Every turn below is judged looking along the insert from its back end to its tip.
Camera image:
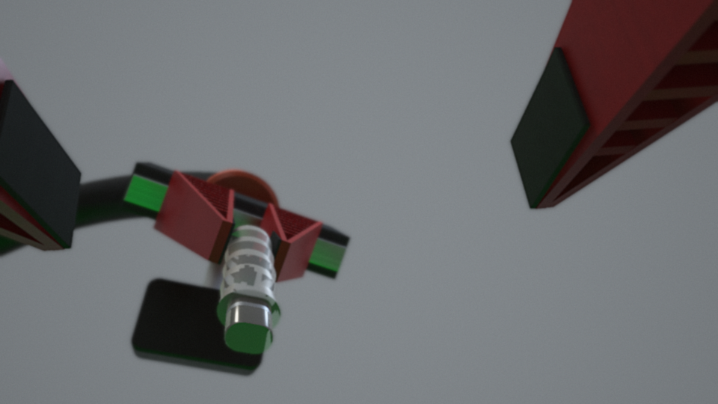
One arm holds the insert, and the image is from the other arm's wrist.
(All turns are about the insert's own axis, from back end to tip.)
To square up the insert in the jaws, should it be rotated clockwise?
no

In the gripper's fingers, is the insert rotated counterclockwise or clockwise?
clockwise
